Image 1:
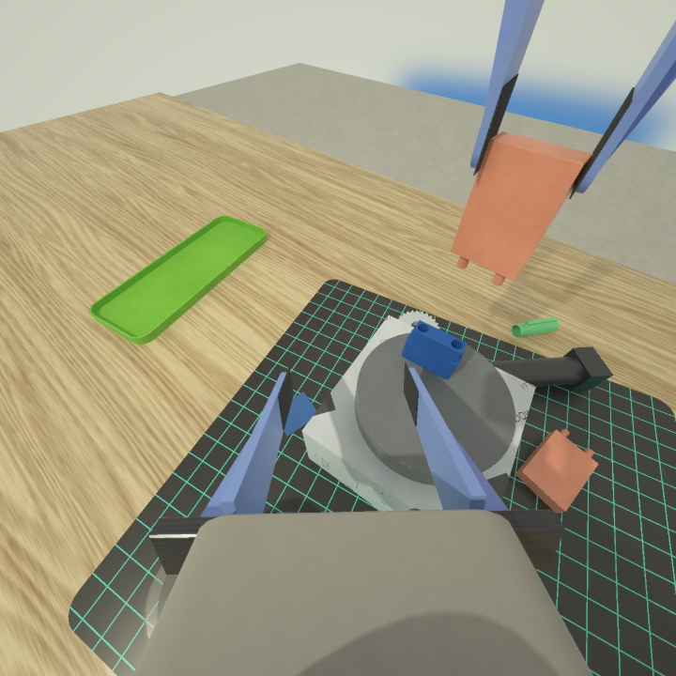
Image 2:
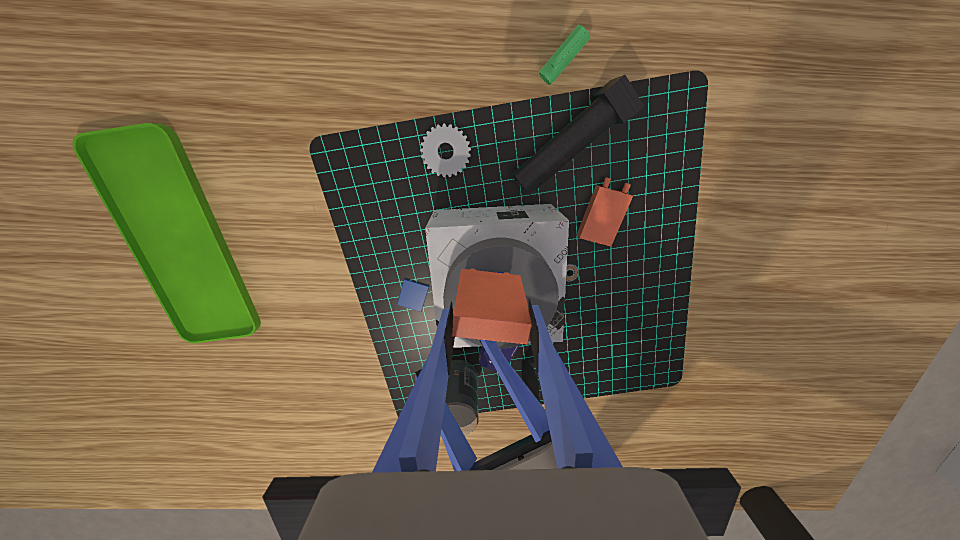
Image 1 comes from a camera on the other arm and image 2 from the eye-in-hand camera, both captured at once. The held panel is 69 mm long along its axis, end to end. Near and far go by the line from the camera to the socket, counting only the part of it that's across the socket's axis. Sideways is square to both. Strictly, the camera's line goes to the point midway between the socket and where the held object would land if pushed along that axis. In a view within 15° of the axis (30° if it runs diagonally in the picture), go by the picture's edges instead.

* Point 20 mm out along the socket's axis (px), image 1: [450, 315]

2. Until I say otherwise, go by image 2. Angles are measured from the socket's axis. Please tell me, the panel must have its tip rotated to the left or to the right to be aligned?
To the left.
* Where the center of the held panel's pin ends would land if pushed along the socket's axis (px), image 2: [487, 258]
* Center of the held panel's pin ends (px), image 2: [489, 274]
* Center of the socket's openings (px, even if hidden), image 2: [485, 295]

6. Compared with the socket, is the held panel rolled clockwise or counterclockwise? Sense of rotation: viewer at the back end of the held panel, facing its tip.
Clockwise

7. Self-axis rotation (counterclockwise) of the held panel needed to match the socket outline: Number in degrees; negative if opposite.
9.4
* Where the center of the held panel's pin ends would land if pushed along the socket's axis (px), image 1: [460, 307]
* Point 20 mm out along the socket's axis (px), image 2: [486, 307]
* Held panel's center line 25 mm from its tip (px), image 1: [495, 238]
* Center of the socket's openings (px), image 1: [439, 336]

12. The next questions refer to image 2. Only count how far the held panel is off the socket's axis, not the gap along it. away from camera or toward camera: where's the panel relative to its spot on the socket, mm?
toward camera, 31 mm

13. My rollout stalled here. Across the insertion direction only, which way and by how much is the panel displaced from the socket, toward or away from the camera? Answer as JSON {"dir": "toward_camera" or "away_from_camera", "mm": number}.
{"dir": "toward_camera", "mm": 31}

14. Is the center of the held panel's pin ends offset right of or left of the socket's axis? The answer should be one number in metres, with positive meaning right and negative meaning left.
0.004

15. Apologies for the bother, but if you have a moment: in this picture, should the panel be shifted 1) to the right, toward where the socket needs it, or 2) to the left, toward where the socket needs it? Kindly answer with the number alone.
2
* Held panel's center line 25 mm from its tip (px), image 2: [489, 290]

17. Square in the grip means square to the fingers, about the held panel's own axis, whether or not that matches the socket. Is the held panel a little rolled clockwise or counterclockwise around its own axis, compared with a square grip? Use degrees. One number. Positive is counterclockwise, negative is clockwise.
-9.4
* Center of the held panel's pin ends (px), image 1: [478, 274]

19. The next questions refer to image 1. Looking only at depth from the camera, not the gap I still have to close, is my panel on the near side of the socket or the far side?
It's on the far side.
